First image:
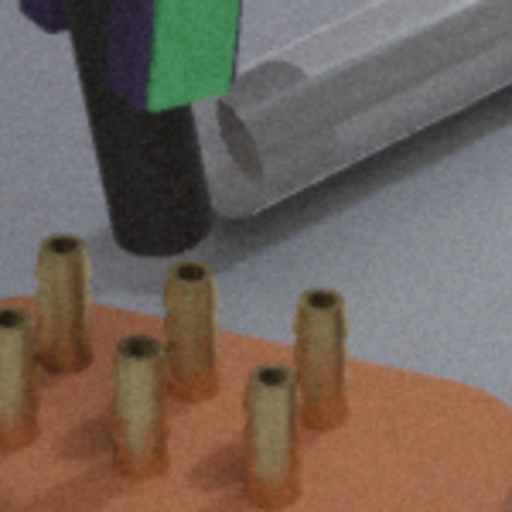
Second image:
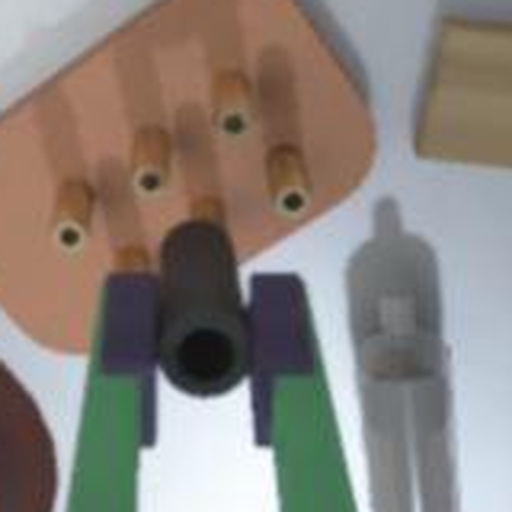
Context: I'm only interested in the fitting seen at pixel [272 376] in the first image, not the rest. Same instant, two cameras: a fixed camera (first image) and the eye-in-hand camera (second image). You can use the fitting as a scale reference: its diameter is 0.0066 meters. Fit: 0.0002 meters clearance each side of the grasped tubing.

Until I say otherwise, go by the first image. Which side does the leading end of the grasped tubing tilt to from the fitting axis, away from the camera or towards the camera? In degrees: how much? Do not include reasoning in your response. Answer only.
away, 5.2°

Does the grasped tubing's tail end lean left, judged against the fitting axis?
yes

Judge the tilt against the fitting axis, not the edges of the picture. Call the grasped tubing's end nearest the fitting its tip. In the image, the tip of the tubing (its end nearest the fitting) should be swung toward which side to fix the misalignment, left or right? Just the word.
left

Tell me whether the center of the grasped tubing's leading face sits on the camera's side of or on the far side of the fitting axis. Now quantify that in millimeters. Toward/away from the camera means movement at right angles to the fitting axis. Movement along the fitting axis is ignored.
far side, 15.8 mm
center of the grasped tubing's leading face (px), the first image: (164, 227)
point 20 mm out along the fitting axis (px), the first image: (272, 222)
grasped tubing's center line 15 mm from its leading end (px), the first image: (141, 120)
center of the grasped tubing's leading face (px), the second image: (197, 255)
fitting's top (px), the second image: (69, 236)
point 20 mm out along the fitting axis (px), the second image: (59, 300)
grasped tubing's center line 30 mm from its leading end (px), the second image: (203, 326)
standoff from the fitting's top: 9.1 mm
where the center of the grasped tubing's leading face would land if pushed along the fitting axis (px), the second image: (195, 228)
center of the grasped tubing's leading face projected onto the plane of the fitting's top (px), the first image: (165, 295)

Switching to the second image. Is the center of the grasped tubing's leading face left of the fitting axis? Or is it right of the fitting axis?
right

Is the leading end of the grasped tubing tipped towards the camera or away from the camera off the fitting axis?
away
